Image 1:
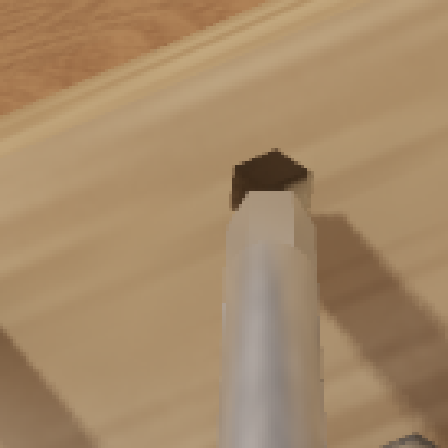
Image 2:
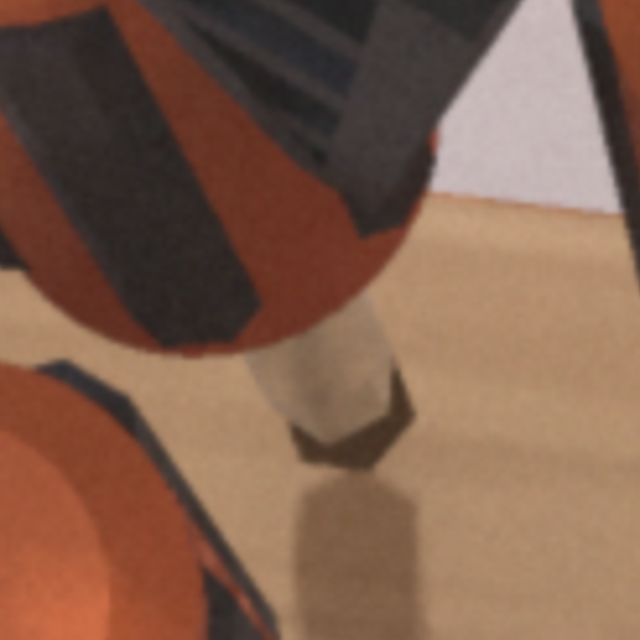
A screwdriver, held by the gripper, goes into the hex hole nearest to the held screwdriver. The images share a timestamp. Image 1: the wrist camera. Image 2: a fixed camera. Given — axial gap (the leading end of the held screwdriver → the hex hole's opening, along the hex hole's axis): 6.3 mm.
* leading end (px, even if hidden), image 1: [270, 224]
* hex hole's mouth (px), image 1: [271, 190]
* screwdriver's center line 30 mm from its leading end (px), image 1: [271, 429]
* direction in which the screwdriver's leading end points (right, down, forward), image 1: [0.00, -0.30, 0.95]
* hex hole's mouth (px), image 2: [346, 407]
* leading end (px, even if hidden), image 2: [333, 380]
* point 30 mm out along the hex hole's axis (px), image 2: [281, 278]
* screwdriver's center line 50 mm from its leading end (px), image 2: [212, 139]
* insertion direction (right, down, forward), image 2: [0.27, 0.08, 0.96]
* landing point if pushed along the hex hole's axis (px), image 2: [346, 405]
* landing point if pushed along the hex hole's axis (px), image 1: [270, 190]
